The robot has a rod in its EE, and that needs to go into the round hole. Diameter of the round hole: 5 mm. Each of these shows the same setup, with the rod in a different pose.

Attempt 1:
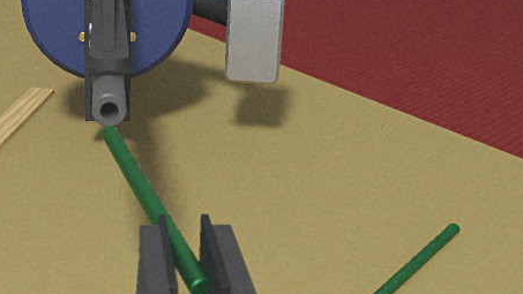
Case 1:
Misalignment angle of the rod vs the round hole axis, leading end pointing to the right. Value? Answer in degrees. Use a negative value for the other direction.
-15
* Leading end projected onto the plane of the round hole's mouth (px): [108, 115]

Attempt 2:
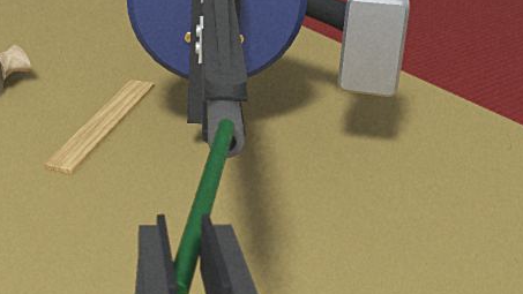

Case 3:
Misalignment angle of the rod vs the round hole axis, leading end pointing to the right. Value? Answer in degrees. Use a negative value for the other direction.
10
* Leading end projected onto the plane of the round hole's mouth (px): [226, 123]

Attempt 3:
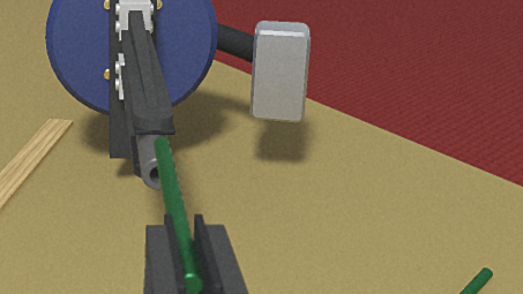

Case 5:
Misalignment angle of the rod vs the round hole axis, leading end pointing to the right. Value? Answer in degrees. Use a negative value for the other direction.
0
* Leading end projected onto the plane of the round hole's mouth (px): [159, 136]

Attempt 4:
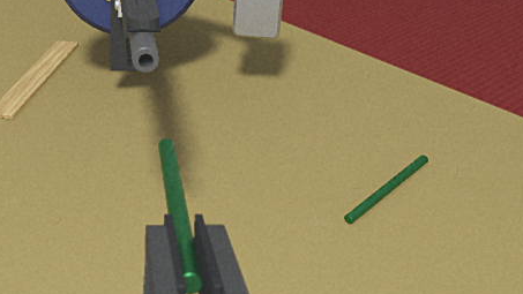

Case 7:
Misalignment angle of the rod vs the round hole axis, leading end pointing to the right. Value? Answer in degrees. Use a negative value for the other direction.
0
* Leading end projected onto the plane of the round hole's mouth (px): [150, 63]

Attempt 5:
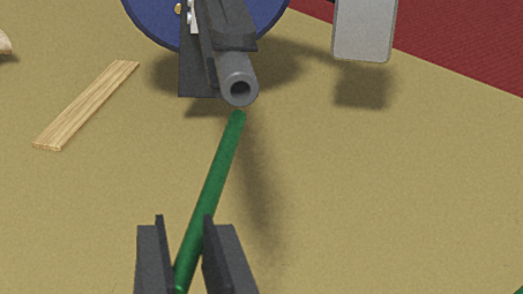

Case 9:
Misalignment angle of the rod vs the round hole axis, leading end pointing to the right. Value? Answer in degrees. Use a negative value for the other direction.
17
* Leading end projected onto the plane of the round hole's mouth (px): [238, 115]

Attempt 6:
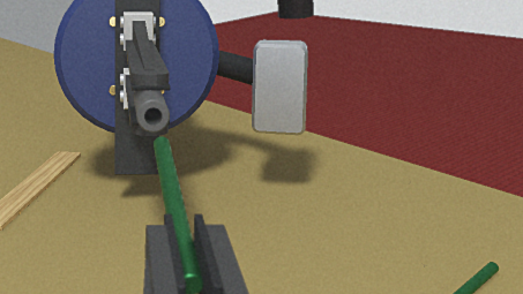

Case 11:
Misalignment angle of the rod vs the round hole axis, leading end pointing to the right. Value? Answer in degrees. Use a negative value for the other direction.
-1
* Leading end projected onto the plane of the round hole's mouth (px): [157, 128]

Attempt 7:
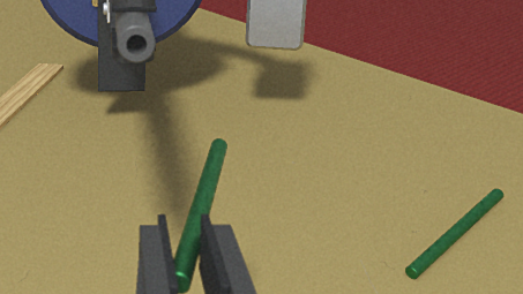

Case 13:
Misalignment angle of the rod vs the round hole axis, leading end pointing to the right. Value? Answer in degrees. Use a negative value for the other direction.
15
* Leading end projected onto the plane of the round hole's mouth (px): [218, 144]

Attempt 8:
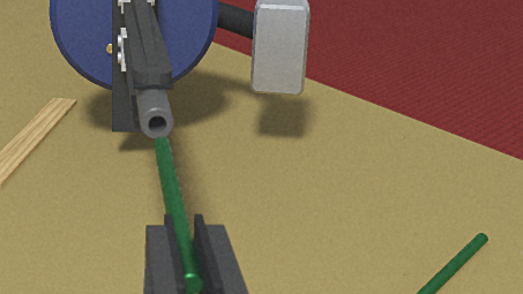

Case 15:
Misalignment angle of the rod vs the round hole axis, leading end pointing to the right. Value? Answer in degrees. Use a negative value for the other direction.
0
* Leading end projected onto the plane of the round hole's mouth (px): [157, 124]
